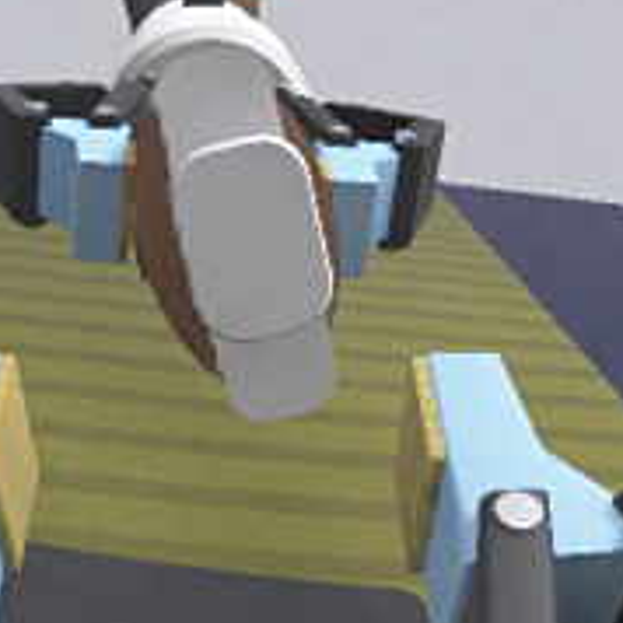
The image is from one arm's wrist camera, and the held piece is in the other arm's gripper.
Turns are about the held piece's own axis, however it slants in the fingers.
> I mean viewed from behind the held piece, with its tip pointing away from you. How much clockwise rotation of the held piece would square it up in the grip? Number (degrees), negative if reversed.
-18
